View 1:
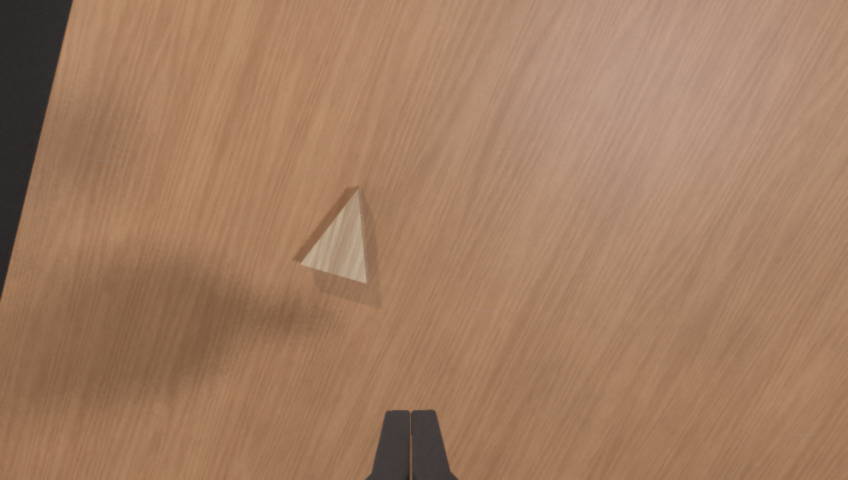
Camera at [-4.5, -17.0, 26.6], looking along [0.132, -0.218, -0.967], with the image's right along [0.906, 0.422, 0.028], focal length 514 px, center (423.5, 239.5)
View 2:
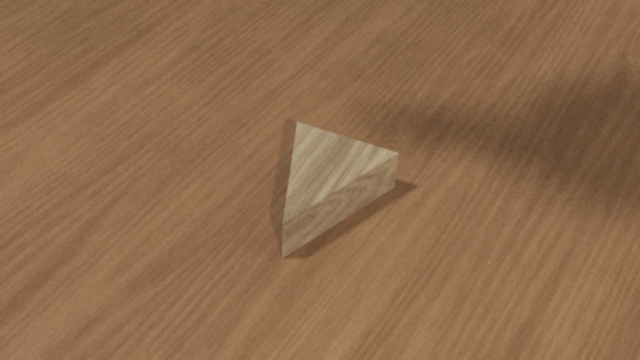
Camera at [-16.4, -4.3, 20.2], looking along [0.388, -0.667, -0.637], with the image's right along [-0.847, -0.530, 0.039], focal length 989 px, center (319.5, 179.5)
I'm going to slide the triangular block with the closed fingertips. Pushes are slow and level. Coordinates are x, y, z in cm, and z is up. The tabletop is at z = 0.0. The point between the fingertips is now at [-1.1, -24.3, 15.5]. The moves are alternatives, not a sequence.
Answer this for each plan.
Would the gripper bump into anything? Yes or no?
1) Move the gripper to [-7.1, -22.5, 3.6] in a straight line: No
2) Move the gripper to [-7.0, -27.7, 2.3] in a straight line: No
